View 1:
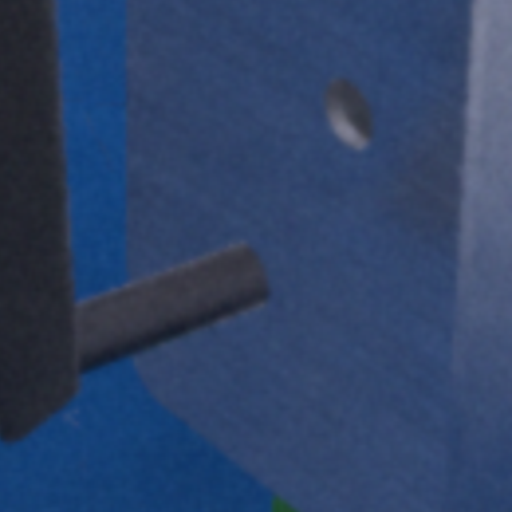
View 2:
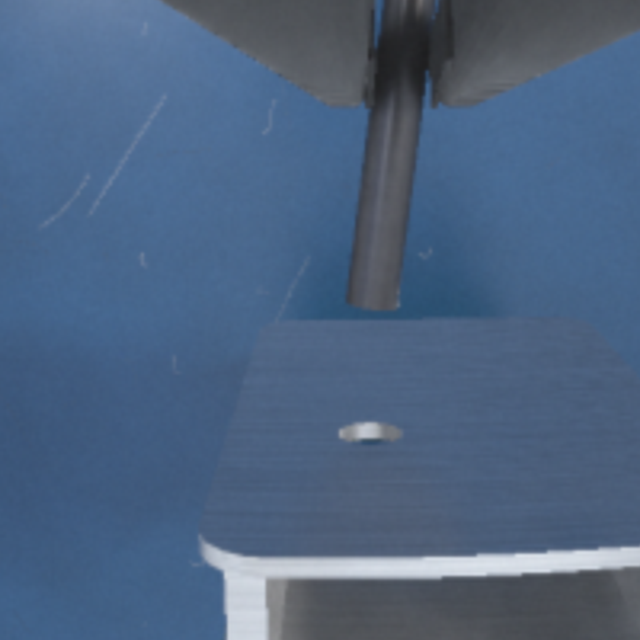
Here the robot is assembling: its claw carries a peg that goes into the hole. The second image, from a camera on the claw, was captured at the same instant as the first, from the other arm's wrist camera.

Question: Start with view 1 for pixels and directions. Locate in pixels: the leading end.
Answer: (251, 274)
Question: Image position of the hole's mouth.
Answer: (348, 112)
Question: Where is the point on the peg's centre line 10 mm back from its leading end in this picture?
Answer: (142, 315)
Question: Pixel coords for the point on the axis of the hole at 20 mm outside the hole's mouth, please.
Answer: (149, 198)
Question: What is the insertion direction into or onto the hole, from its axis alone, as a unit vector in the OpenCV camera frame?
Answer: [0.78, -0.29, 0.55]
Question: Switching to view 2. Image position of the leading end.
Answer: (371, 304)
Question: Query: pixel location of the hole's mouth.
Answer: (370, 433)
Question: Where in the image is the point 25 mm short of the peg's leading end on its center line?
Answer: (402, 56)
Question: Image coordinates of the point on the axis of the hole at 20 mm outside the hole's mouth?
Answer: (370, 220)
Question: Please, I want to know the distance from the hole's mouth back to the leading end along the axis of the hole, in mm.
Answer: 9.6 mm
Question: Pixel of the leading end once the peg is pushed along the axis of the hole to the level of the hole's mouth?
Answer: (371, 394)
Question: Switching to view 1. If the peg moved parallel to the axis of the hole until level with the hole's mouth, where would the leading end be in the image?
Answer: (341, 233)
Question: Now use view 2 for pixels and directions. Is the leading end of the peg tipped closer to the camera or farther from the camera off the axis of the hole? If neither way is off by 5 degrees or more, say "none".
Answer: none
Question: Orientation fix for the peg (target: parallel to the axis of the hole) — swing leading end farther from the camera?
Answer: yes
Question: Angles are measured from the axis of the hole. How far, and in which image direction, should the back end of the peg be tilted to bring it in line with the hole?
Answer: 7° to the left
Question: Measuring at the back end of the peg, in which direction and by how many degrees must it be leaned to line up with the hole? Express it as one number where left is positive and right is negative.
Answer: +7°
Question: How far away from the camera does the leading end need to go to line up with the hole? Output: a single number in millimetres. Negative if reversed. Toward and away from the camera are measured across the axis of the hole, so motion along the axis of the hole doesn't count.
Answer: -11.7
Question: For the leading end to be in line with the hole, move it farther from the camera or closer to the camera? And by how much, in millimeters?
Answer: closer, 11.7 mm
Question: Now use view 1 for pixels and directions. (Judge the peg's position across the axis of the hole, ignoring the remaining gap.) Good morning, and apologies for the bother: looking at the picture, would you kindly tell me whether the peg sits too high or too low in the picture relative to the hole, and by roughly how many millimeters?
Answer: Too low, by 8.6 mm
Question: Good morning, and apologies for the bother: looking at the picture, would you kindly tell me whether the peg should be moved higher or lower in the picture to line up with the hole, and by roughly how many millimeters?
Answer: Higher, by 8.6 mm
